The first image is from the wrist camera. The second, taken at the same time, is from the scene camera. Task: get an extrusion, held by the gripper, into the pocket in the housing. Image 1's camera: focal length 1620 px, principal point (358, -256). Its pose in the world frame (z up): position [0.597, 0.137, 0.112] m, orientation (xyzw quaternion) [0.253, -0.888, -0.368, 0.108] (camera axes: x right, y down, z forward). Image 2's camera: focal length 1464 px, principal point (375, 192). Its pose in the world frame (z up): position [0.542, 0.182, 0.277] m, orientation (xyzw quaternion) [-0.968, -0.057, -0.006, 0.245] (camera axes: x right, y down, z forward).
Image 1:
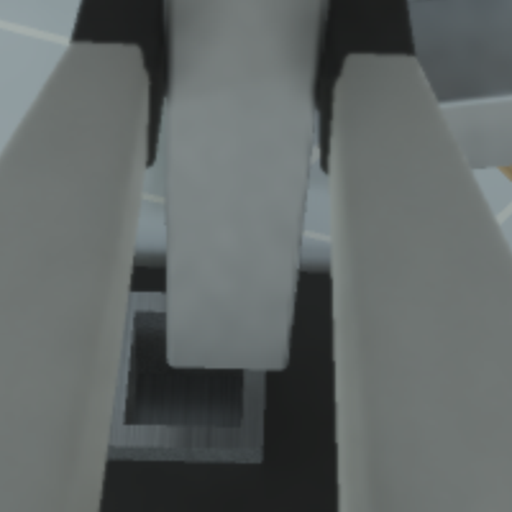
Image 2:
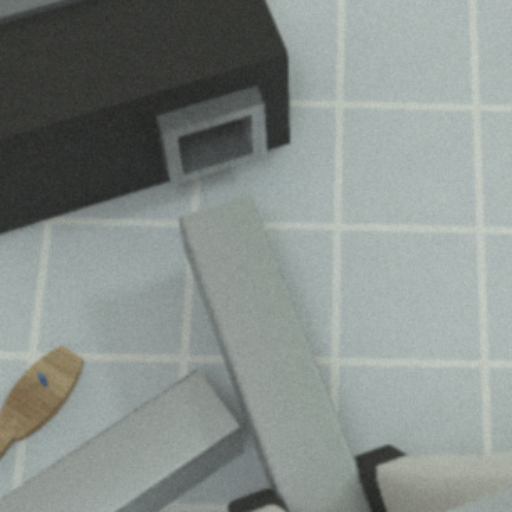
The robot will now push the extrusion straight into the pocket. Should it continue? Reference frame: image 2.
No. Move the extrusion 5.4 mm right. Then push it straight in.
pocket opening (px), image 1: (187, 367)
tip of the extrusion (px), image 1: (230, 310)
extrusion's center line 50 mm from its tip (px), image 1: (241, 92)
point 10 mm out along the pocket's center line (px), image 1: (187, 334)
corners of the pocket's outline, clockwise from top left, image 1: (134, 311), (247, 314), (242, 427), (123, 424)
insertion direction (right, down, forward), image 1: [-0.08, 0.70, 0.71]
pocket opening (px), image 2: (216, 145)
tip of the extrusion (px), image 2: (217, 223)
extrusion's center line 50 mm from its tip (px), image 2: (303, 452)
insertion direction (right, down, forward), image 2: [-0.36, -0.83, 0.43]
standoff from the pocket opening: 16.7 mm
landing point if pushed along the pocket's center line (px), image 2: (191, 154)
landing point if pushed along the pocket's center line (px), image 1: (227, 367)
